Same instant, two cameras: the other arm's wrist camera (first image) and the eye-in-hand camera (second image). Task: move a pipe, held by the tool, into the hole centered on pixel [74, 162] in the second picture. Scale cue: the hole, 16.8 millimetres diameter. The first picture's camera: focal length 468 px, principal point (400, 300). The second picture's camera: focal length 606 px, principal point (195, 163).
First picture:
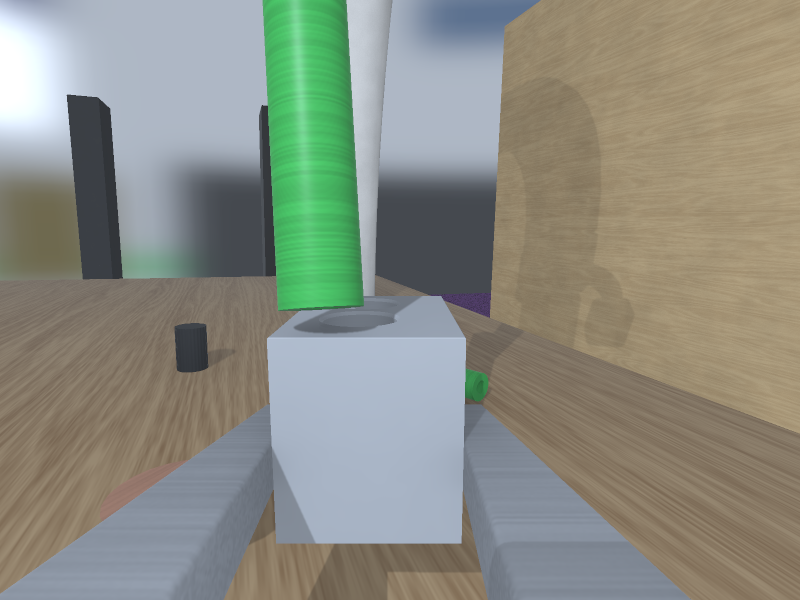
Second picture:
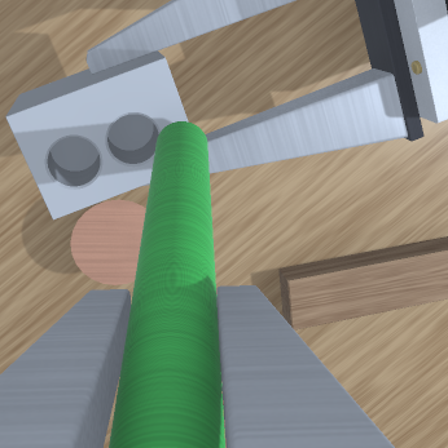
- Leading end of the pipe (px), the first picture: (321, 308)
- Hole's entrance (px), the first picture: (366, 303)
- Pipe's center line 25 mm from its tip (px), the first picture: (314, 181)
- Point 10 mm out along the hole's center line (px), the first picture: (366, 266)
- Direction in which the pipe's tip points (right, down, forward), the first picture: [0.06, 1.00, -0.04]
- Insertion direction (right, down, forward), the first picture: [0.00, 0.99, 0.16]
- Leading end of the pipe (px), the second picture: (182, 145)
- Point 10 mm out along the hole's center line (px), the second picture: (73, 171)
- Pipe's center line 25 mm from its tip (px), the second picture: (180, 177)
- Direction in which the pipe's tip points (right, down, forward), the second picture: [0.00, -0.40, 0.92]
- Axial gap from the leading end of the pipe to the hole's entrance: 4.7 mm
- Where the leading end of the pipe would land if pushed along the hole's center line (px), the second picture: (179, 142)
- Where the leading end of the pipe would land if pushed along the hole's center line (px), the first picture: (322, 332)
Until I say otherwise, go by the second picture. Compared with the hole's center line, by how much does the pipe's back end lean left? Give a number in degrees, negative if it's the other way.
11
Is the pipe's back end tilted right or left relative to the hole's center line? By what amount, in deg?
11° left
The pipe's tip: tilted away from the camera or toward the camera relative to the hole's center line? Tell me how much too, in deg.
5° toward
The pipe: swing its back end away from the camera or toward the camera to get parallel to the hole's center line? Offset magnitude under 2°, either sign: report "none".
Toward
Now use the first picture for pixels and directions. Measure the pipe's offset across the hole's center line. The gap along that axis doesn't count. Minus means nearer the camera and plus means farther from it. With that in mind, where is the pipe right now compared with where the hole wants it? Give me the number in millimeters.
-33.3 mm
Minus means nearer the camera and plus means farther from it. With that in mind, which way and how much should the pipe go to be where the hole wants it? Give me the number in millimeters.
+33.3 mm
